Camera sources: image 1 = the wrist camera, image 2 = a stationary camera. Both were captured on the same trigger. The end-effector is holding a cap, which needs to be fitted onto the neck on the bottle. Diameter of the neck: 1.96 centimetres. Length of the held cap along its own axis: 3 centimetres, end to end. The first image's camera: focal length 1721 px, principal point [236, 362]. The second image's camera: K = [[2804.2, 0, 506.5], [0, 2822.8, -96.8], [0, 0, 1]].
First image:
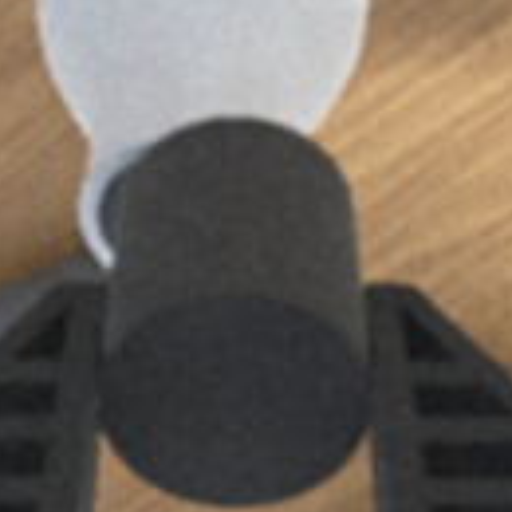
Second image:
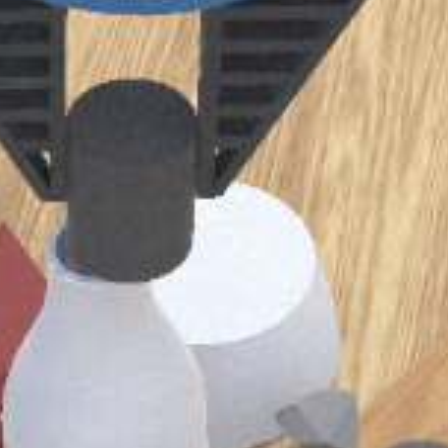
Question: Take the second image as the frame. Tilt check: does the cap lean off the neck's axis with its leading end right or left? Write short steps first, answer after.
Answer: Leading end at [129, 238]
20 mm back along its center line: [131, 161]
If it were straight, that would be at [127, 163]
The difference has a component of 4.3 px right
At about 5.43 px/mm, that's 4.3 / 5.43 = 0.8 mm
Its tail end leans asin(0.8 / 20) = 2° that way, so its leading end points left
So: left
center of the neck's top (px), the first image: [175, 219]
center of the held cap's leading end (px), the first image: [235, 219]
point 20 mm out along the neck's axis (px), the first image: [160, 341]
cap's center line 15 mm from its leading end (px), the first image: [235, 305]
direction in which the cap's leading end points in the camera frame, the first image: [0.00, -0.61, 0.79]
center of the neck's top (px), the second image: [97, 245]
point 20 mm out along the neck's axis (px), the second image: [93, 171]
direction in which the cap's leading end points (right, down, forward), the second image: [-0.10, 0.78, 0.62]
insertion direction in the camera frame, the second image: [-0.06, 0.76, 0.64]
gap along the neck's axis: 0.7 mm
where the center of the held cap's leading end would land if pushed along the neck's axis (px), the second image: [129, 240]
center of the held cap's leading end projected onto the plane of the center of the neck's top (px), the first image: [236, 215]
